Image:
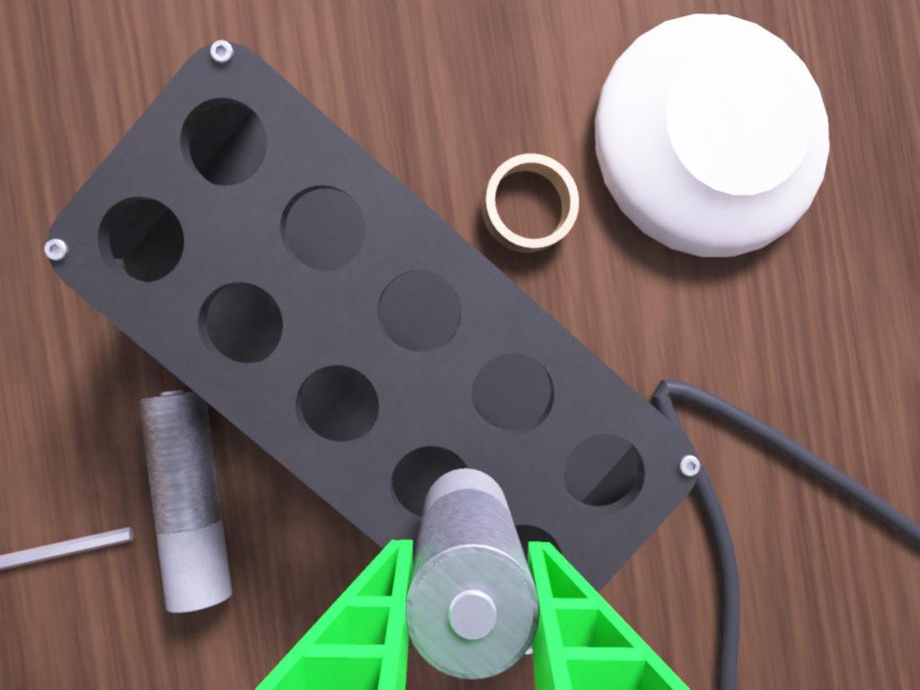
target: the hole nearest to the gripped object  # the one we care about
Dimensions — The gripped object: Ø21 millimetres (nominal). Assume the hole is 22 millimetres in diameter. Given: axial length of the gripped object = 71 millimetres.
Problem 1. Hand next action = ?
Tilt the gripped object's rear end 6° away from the viewer, pivoting on its leading end. Move the gripped object 9 mm to the left and 3 mm toward the viewer. Then push it straight in.
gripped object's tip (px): (465, 509)
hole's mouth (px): (431, 486)
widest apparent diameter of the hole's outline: 82 px
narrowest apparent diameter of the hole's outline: 80 px
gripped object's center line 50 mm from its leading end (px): (469, 572)
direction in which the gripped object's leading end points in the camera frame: [-0.01, 0.01, 1.00]
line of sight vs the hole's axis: 17°
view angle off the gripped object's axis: 13°
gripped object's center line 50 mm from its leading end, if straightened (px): (473, 598)
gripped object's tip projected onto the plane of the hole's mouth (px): (464, 498)
